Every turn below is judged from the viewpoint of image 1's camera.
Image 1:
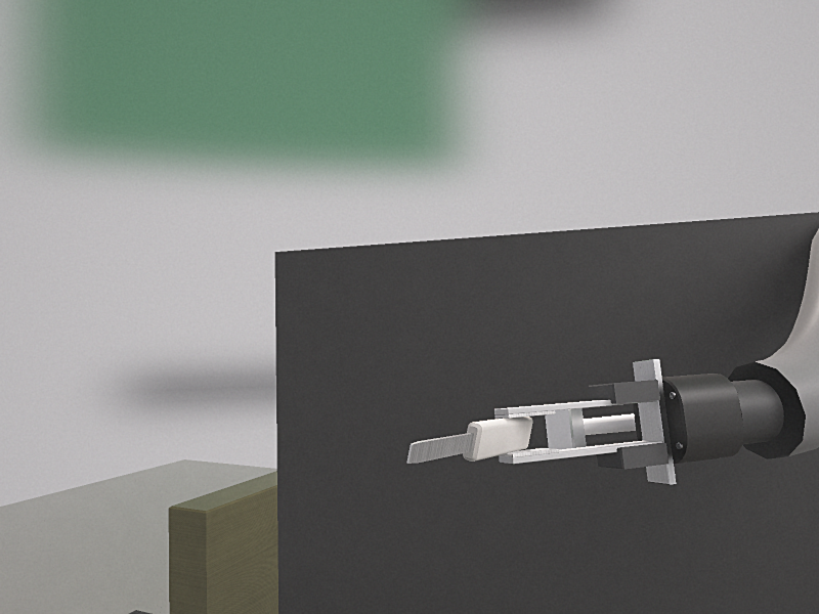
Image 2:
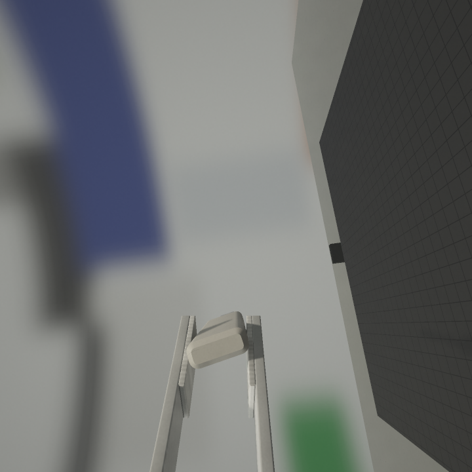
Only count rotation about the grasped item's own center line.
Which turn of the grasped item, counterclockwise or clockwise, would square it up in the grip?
counterclockwise
